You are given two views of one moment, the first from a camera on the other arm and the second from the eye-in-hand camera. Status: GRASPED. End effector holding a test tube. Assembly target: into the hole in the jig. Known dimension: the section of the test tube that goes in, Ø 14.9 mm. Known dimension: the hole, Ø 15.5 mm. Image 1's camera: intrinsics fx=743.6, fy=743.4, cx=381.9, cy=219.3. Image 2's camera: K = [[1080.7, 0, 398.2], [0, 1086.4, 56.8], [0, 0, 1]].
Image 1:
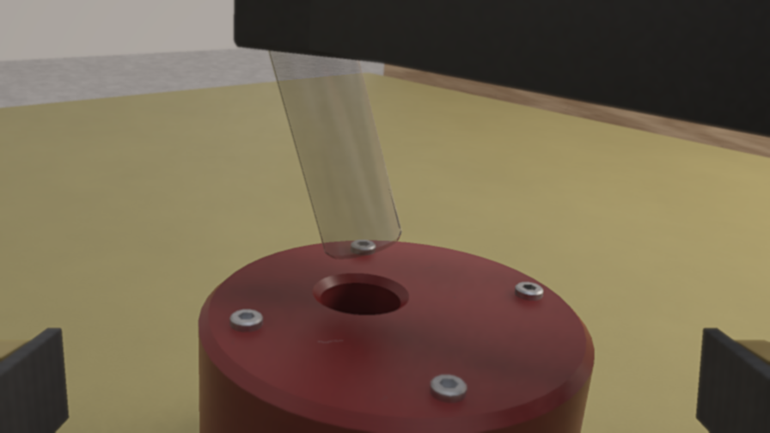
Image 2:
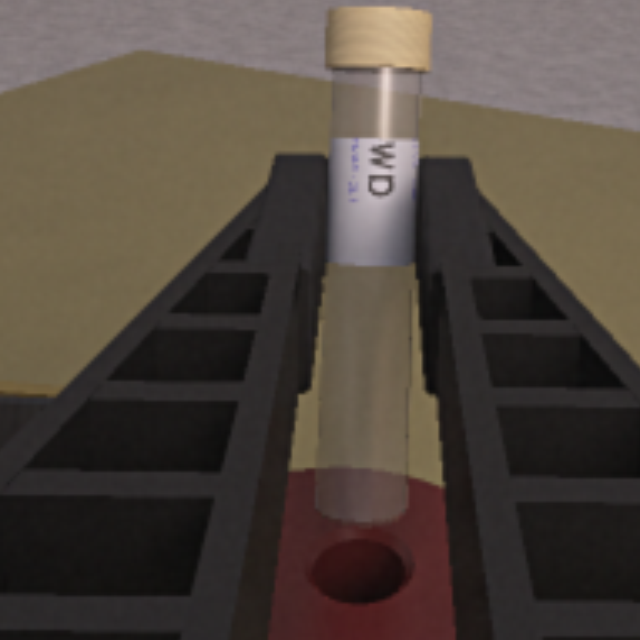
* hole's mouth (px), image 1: (361, 292)
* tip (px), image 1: (364, 245)
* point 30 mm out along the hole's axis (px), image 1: (371, 138)
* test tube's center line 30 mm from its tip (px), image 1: (322, 86)
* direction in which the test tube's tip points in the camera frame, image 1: [0.24, 0.94, 0.24]
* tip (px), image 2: (360, 512)
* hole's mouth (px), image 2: (359, 563)
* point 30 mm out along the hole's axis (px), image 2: (362, 400)
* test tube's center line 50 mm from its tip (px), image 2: (372, 201)
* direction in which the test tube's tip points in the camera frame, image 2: [-0.04, 1.00, -0.09]
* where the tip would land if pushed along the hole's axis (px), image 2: (359, 563)
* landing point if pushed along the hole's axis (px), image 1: (361, 292)
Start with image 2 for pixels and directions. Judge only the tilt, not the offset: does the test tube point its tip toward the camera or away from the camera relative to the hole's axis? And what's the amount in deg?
toward, 19°
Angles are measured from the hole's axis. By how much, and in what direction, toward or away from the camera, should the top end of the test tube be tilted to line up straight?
19° toward the camera
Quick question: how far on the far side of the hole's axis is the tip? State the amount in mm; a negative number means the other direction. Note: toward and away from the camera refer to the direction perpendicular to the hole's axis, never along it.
0.0
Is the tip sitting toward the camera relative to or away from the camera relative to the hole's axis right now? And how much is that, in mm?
0.0 mm
